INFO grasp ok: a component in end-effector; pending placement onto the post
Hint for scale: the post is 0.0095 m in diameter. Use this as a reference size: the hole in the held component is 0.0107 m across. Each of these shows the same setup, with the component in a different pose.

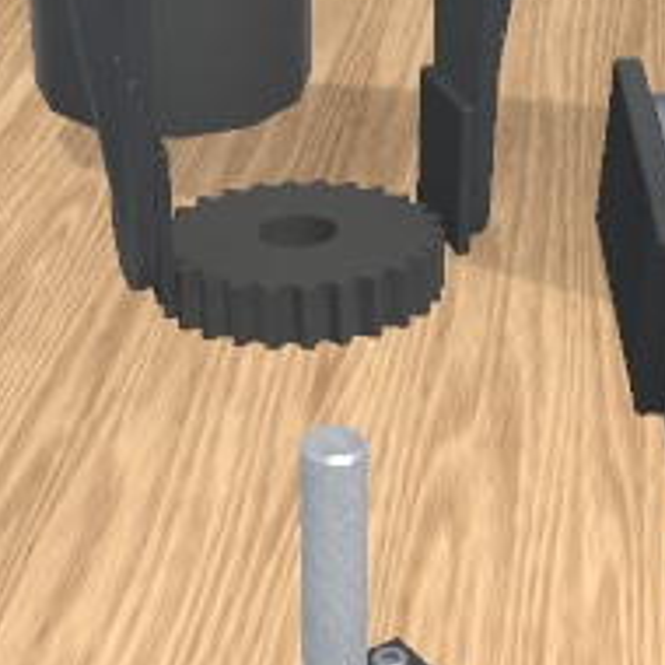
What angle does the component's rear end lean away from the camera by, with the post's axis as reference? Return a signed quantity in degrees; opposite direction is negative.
5

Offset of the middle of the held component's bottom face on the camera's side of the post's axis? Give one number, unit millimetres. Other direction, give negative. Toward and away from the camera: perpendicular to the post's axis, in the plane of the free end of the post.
2.2

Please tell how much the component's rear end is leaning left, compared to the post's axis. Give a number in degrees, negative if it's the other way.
2

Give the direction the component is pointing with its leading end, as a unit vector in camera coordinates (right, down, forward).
[0.04, 0.94, 0.33]

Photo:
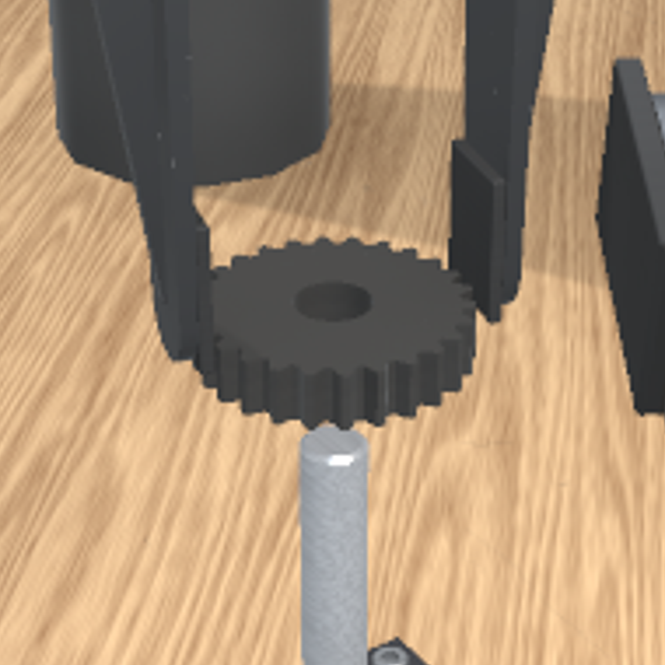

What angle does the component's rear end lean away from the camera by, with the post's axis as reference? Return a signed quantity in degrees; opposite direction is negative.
0

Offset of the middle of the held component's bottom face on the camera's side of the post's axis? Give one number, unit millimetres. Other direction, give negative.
0.0

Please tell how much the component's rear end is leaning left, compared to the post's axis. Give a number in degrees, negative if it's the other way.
0

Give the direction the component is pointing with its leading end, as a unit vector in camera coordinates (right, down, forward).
[0.01, 0.91, 0.41]

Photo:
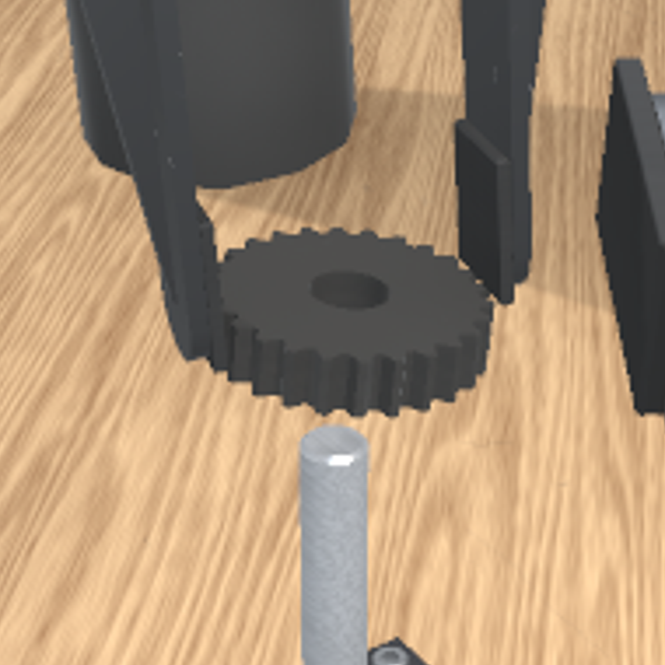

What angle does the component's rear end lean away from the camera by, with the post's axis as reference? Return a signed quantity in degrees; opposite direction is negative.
1

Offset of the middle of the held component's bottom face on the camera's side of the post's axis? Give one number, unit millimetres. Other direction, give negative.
3.3

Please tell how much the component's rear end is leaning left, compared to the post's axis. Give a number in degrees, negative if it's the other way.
-5

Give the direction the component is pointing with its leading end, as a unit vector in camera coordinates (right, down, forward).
[-0.07, 0.92, 0.39]

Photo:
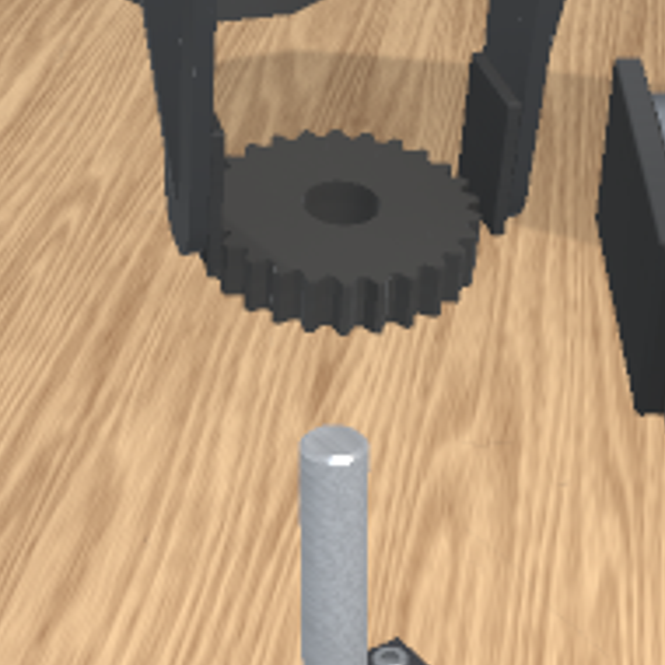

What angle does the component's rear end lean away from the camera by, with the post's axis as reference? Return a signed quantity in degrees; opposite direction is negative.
-7

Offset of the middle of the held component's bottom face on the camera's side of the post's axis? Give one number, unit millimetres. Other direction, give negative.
-10.5

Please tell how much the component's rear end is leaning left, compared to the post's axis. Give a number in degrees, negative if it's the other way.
-4

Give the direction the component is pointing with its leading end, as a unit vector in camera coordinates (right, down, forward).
[-0.05, 0.85, 0.52]

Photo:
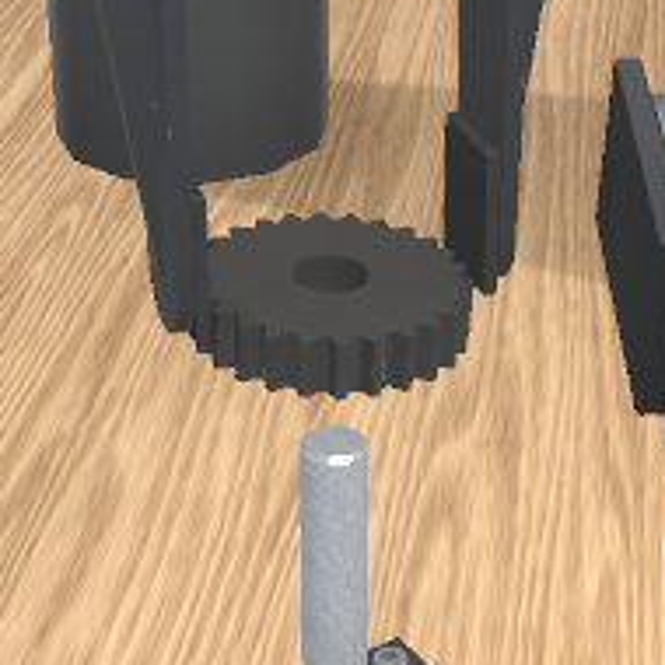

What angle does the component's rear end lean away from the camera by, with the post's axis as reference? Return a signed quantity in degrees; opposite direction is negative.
1

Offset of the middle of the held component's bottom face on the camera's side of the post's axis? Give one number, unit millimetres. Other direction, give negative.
-1.5

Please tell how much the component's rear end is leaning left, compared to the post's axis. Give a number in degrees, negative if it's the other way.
-3

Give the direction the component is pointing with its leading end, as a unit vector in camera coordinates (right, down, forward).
[-0.03, 0.92, 0.39]

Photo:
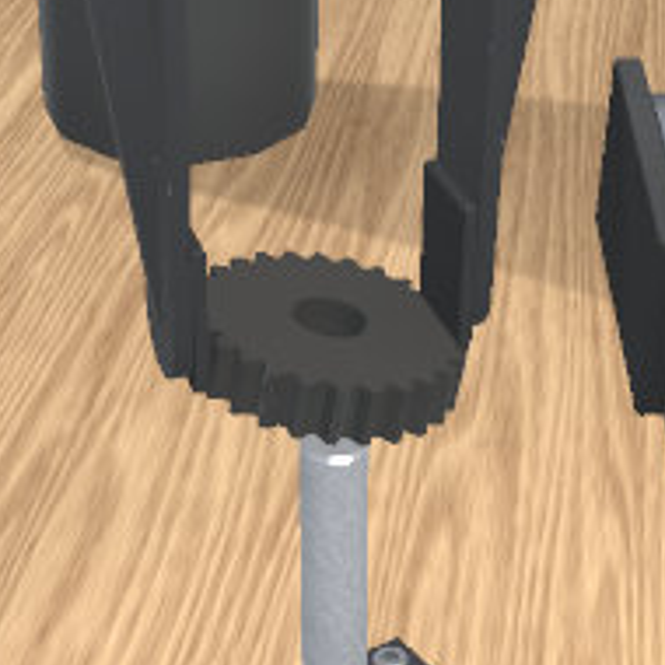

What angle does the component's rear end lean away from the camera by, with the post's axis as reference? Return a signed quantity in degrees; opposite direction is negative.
1

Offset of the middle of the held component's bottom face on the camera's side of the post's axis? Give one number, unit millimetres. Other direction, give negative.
-0.6

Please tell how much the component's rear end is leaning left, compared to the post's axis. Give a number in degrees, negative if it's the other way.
-11

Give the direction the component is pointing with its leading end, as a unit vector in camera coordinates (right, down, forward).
[-0.17, 0.91, 0.39]

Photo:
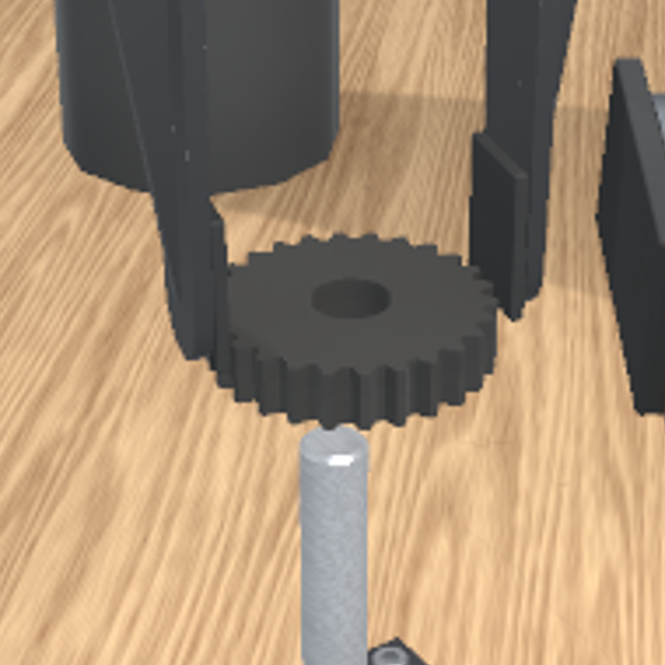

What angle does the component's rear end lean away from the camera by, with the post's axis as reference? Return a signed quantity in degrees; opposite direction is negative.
0

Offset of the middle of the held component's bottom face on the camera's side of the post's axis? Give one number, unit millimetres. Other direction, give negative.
5.3

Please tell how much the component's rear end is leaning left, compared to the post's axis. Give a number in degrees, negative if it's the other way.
0

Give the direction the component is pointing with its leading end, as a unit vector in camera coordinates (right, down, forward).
[0.02, 0.91, 0.41]

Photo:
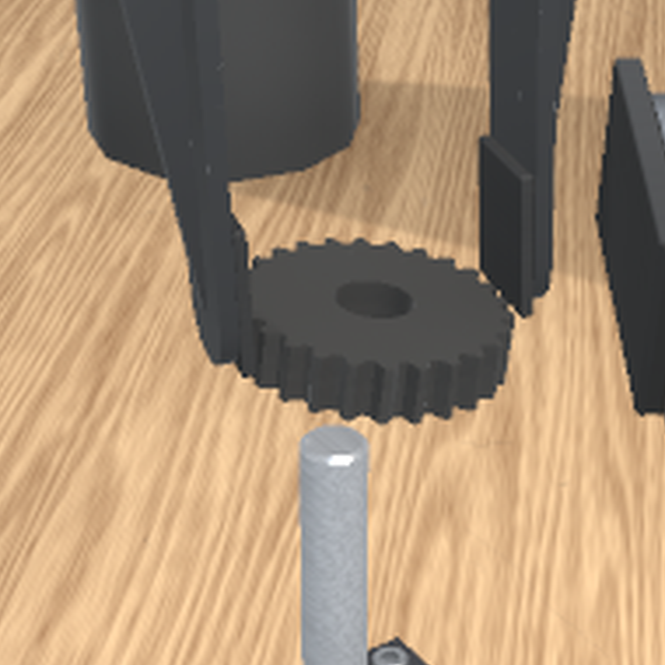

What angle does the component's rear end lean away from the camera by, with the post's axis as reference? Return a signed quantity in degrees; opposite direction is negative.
2

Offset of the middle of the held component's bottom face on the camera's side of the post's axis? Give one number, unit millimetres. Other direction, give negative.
-1.8

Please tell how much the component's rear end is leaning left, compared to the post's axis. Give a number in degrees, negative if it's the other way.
-6

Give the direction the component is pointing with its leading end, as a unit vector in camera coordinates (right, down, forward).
[-0.09, 0.92, 0.38]
